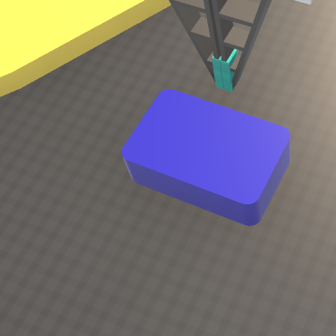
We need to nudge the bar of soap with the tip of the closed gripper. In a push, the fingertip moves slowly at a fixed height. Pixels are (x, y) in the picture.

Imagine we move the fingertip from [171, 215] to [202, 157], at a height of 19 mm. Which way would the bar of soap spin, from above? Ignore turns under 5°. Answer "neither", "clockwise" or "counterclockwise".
neither
